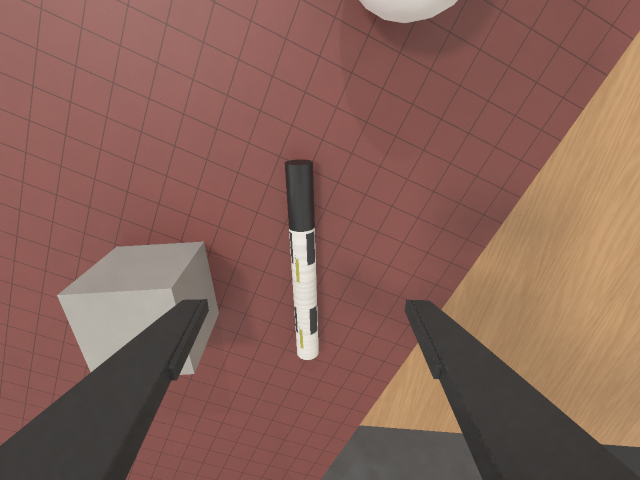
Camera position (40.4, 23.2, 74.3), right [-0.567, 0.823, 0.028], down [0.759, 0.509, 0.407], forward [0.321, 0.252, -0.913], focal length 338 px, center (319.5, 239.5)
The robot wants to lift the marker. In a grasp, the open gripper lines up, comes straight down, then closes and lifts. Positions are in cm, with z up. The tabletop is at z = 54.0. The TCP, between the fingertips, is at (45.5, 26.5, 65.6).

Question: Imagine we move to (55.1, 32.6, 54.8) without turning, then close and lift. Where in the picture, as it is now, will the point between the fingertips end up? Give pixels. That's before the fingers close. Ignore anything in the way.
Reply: (305, 348)

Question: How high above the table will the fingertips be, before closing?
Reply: 0.8 cm

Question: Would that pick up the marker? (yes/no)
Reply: yes
